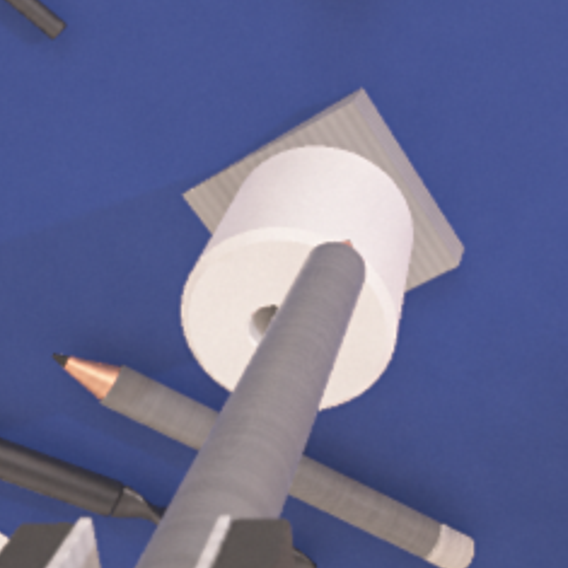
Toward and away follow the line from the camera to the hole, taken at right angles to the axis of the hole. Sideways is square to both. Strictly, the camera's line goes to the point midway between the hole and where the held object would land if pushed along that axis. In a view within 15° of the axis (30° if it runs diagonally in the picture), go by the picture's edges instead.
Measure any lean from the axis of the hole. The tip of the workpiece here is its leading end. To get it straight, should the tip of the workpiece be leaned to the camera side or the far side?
Lean it 6.9° to the camera side.
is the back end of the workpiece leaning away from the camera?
no
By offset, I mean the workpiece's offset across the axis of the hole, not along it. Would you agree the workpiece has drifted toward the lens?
Yes
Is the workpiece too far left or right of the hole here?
right
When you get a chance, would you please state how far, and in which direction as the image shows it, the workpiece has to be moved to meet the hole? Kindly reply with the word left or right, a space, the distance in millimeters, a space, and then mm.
left 7.5 mm
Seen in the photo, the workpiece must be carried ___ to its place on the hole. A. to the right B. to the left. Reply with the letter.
B
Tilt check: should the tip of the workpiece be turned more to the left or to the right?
left
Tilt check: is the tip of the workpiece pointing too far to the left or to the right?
right
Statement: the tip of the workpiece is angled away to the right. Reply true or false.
true
